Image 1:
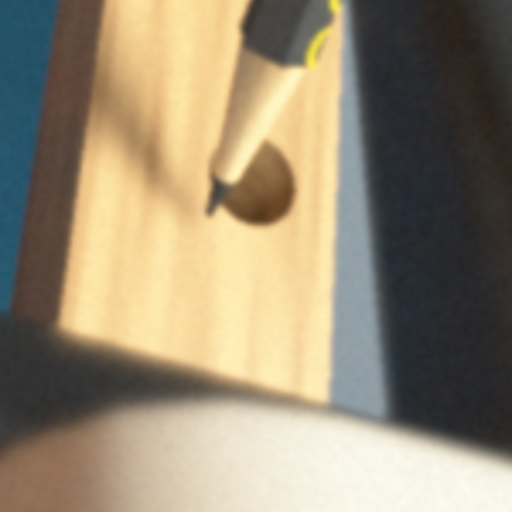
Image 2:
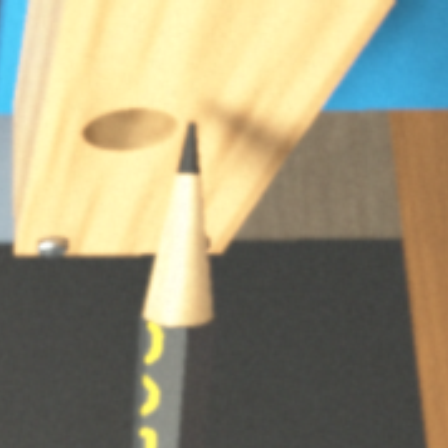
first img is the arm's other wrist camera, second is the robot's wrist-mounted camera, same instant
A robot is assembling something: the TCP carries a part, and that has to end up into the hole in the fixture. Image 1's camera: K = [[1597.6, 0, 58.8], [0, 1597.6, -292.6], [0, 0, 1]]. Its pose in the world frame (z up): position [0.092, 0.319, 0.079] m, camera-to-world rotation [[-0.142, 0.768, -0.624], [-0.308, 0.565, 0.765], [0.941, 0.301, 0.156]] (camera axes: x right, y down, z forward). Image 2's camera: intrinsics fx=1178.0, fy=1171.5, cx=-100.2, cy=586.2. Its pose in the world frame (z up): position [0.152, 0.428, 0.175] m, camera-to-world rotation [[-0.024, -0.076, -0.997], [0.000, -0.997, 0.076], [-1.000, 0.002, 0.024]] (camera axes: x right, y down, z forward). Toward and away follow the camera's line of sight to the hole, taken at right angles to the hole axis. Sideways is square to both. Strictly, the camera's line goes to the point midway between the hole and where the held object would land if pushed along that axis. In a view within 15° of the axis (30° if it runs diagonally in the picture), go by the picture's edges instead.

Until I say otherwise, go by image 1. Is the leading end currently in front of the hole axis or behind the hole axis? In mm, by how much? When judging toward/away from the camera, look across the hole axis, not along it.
9.2 mm in front
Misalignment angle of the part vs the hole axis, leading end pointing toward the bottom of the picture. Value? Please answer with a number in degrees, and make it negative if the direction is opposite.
23
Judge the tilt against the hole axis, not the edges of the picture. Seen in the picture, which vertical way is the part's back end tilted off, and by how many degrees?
Up, 23°
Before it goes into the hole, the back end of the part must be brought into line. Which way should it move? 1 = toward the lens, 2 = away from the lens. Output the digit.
1
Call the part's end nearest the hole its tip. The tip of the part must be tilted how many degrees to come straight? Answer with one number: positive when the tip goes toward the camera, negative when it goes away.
-27°
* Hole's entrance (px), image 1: (252, 179)
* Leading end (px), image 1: (208, 215)
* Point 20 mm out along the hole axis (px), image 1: (322, 119)
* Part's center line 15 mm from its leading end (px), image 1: (251, 108)
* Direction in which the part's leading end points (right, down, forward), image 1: [-0.30, 0.91, 0.28]
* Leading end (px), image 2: (192, 121)
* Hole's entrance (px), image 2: (129, 130)
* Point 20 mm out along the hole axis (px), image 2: (132, 287)
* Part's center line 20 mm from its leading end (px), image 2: (179, 288)
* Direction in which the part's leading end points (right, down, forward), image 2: [-0.05, -0.86, -0.50]
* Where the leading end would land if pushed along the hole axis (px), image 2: (192, 102)
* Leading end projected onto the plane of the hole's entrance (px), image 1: (201, 221)
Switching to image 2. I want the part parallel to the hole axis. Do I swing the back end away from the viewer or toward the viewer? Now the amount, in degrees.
34 deg toward
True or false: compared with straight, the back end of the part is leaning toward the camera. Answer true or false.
false
